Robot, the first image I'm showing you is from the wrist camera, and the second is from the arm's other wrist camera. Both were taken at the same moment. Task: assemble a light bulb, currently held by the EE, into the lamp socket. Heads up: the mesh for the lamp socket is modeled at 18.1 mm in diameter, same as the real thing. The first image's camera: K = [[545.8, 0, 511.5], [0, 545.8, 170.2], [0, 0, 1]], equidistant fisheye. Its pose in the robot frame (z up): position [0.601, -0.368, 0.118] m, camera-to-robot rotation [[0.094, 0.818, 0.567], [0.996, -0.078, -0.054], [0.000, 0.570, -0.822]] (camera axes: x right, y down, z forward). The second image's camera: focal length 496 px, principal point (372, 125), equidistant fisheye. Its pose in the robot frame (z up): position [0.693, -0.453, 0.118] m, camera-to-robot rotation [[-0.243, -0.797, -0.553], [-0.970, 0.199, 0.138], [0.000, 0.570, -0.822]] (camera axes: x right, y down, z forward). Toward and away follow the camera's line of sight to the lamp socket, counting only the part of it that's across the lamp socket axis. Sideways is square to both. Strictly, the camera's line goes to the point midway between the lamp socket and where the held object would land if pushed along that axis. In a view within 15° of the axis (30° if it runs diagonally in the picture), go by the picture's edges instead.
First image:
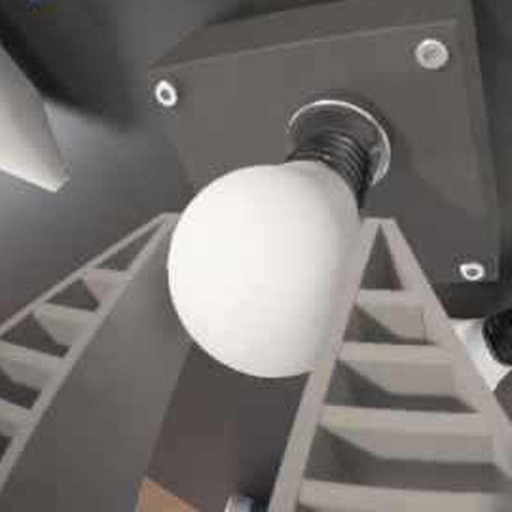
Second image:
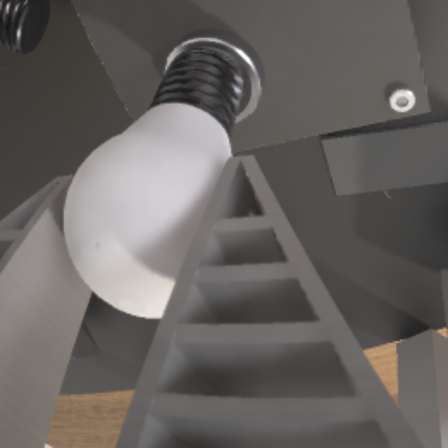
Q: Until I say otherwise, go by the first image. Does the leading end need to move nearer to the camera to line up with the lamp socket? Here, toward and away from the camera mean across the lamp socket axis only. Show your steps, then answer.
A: The first image: leading end at (335, 163), lamp socket at (336, 150)
The second image: leading end at (206, 79), lamp socket at (210, 85)
Let g be the gap along the axis, d the offset away from the first image's camera, and s the offset to the right in the first image
s ≈ 1.0 mm
In the first image it looks 2.4 mm out along the axis: 0.6 g + 0.8 d - 0.01 s = 2.4
In the second image it looks -0.7 mm out along the axis: 0.57 g - 0.81 d + 0.16 s = -0.7
Solving: g = 1.3 mm, d = 2.0 mm
Final answer: Yes
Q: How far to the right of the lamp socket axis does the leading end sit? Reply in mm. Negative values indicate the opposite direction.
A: 1.0
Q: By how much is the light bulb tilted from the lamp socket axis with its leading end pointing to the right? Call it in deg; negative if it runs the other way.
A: 4
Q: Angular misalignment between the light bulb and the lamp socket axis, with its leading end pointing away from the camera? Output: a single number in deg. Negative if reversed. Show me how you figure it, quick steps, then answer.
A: If it were straight, the light bulb would be seen about 38° from end-on
It's seen about 30° from end-on
Its rear end leans 38 - 30 = 8° nearer to the camera, so its leading end points further from the camera
Final answer: 8
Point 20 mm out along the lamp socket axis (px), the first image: (306, 215)
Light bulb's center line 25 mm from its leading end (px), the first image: (294, 231)
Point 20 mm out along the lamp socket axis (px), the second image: (181, 142)
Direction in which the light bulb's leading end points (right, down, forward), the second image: [-0.01, -0.69, 0.72]
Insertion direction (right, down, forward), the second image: [0.00, -0.57, 0.82]
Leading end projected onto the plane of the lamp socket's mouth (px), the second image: (207, 76)
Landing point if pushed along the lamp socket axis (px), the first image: (337, 160)
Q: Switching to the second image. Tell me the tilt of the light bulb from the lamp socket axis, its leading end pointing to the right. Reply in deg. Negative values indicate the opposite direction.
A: -5
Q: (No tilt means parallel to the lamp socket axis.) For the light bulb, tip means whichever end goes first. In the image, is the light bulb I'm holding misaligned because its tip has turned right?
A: No
